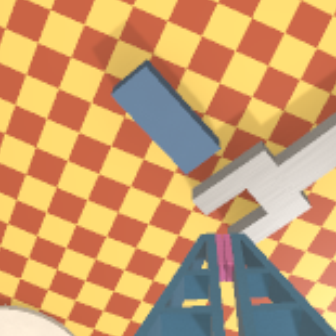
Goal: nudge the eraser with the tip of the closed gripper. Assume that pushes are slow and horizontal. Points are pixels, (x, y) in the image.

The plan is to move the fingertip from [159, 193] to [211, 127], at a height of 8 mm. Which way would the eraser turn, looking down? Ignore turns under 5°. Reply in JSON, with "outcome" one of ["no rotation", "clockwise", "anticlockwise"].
{"outcome": "anticlockwise"}
